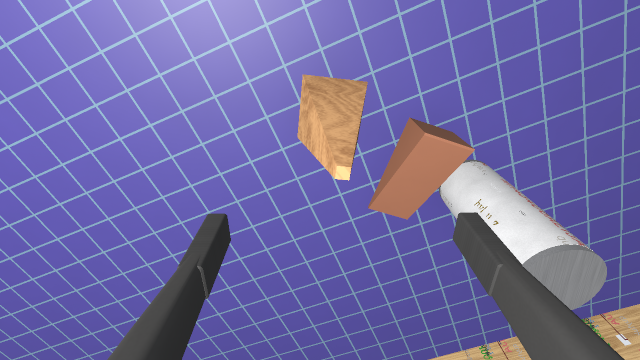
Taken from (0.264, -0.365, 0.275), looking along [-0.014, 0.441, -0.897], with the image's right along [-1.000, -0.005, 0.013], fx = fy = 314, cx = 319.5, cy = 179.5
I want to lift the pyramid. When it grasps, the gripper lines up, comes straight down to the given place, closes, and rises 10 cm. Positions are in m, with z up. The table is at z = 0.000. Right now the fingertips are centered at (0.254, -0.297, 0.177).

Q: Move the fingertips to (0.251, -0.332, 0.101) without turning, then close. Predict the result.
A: The fingers miss it, and close on air.

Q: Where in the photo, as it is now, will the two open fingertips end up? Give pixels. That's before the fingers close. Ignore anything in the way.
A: (259, 93) and (416, 92)

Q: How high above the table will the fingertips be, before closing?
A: 0.101 m
